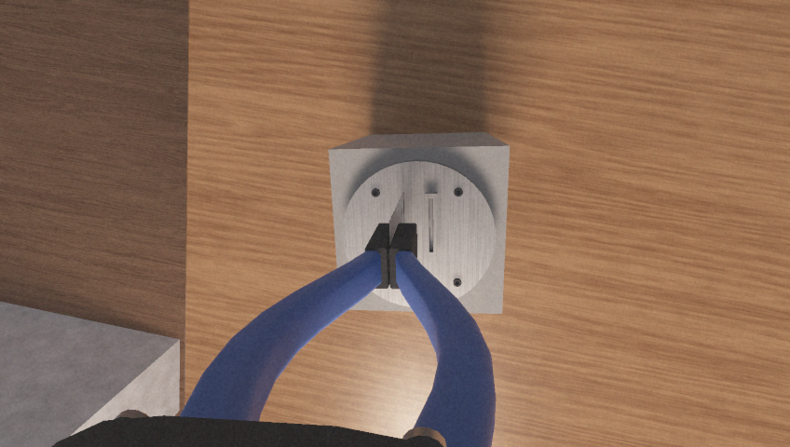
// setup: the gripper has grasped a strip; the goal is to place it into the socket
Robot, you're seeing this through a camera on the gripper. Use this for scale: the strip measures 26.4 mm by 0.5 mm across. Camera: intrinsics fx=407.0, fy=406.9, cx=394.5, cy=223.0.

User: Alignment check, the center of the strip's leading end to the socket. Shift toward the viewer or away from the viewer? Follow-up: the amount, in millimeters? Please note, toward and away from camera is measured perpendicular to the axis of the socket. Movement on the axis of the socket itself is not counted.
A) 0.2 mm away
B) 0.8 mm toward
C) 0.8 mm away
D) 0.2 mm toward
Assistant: C

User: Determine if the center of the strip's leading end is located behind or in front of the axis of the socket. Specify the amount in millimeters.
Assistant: in front, 0.8 mm

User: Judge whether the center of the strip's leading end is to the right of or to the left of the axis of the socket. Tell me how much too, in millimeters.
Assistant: left, 13.9 mm

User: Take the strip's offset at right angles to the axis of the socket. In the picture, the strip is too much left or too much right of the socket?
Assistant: Too much left

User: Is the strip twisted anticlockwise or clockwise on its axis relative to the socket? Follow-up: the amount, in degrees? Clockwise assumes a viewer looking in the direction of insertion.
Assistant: 0°
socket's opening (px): x=431, y=225
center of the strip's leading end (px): x=404, y=218
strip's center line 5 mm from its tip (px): x=403, y=220
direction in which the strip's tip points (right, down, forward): [0.11, -0.27, 0.96]
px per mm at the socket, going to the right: 2.0
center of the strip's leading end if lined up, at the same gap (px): x=431, y=225
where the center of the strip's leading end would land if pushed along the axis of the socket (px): x=404, y=217
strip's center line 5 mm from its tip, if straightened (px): x=403, y=220
